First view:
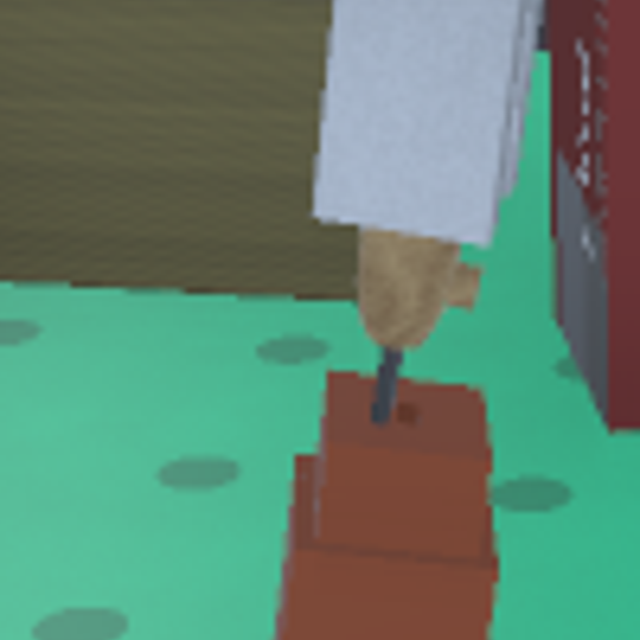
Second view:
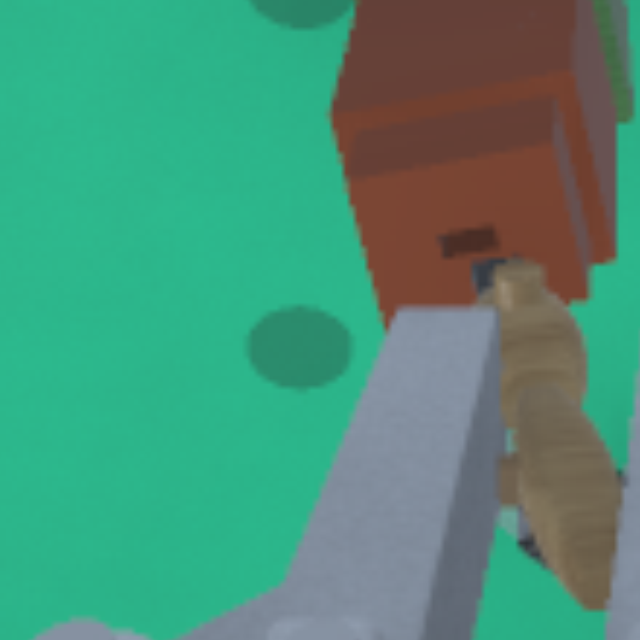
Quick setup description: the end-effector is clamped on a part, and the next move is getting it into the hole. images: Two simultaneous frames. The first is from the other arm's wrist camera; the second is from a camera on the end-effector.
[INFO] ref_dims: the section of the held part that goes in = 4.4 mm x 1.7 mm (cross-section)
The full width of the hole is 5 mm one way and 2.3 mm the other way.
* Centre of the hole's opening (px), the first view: [408, 414]
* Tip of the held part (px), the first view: [382, 413]
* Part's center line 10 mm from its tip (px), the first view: [397, 324]
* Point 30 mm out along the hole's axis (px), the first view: [450, 114]
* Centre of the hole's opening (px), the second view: [468, 241]
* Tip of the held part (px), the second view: [496, 267]
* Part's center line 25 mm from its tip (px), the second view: [539, 398]
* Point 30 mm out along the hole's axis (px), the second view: [447, 422]
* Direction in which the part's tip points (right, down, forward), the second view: [-0.26, -0.34, 0.91]
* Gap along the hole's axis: 0.1 cm
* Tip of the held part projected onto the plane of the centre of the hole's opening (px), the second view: [496, 264]
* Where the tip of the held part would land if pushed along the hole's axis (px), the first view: [381, 418]
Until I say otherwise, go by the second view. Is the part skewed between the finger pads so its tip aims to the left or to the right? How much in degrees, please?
Left, 15°
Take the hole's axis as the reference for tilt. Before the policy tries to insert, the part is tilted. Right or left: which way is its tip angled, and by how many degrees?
Left, 10 degrees
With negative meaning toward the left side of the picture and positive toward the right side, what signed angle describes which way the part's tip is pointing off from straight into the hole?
-10°
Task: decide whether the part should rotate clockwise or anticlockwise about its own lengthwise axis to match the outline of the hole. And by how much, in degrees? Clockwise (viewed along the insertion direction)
Unclear from this view: somewhere between 9° clockwise and 22° anticlockwise. I'd look again from closer, or from another side.
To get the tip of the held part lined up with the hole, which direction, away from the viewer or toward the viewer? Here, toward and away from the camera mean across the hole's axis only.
Toward
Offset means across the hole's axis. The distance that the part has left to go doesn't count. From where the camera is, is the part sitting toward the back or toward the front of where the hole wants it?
back
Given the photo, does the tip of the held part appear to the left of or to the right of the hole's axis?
Right
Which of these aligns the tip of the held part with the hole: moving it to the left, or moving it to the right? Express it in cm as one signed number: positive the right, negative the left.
-0.3
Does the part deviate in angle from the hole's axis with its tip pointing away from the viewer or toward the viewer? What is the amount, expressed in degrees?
Away, 4°
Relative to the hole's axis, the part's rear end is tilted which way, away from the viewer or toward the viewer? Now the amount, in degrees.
Toward, 4°
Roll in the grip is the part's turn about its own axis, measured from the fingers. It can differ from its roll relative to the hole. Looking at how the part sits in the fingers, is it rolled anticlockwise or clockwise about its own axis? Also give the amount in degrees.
Hard to tell from this view: probably between 12° clockwise and 18° anticlockwise. A closer look or another angle would help.
